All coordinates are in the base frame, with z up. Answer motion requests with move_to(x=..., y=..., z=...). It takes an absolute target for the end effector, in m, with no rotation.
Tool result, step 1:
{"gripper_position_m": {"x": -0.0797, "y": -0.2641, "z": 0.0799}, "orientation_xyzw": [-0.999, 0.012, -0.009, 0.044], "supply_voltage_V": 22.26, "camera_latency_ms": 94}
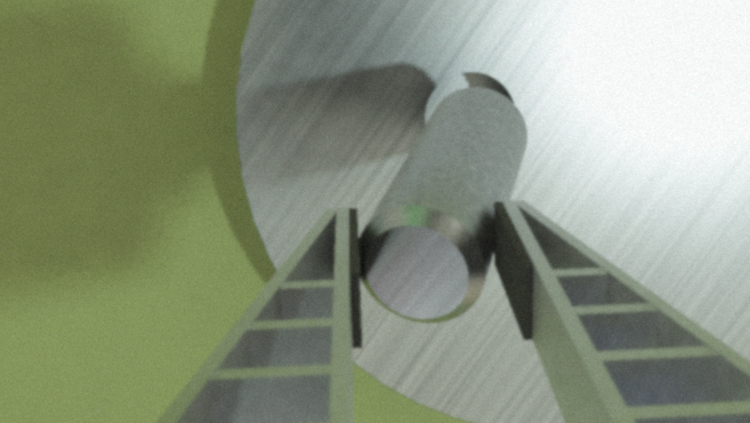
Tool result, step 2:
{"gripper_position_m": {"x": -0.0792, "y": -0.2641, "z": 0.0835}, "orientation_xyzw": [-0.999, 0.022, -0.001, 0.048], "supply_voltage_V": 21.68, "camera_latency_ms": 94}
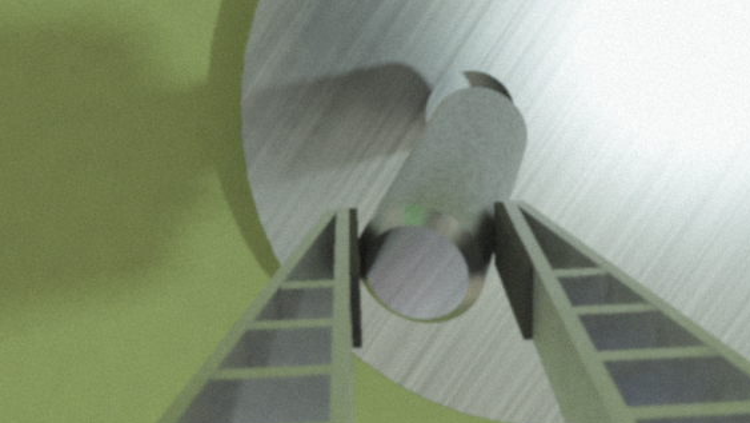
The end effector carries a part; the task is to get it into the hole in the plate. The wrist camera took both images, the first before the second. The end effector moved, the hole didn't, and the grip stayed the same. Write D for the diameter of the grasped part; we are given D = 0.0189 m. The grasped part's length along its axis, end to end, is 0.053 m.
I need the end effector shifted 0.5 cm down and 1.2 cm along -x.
move_to(x=-0.0912, y=-0.2641, z=0.0785)
